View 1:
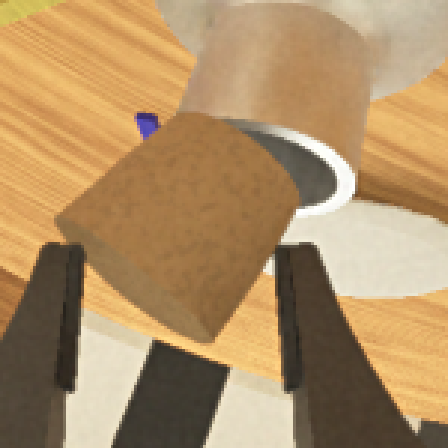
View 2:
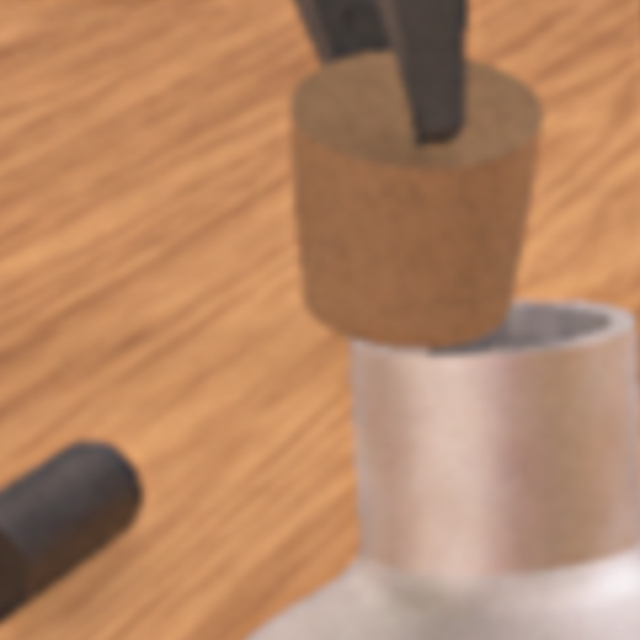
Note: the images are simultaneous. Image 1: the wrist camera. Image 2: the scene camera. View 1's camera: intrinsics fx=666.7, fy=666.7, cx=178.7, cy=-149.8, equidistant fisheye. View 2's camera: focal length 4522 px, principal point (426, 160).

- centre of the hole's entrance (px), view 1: (257, 173)
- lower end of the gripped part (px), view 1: (233, 166)
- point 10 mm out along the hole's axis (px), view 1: (241, 225)
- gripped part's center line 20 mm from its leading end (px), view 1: (146, 265)
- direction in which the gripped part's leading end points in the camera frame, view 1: [0.62, -0.48, 0.62]
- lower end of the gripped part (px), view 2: (407, 296)
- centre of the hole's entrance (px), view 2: (491, 327)
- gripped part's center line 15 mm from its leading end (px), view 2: (413, 177)
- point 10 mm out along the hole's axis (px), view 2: (486, 239)
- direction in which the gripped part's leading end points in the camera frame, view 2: [-0.04, 0.88, 0.47]
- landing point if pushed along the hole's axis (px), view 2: (410, 341)
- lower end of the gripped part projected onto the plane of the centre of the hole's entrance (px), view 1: (241, 138)
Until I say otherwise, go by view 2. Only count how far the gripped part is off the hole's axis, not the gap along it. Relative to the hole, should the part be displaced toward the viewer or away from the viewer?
Away from the viewer
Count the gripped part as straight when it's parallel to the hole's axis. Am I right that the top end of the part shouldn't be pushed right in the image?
Yes
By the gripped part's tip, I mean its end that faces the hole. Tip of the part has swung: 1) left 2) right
1
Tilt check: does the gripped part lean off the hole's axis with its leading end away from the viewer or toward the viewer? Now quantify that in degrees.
away, 19°
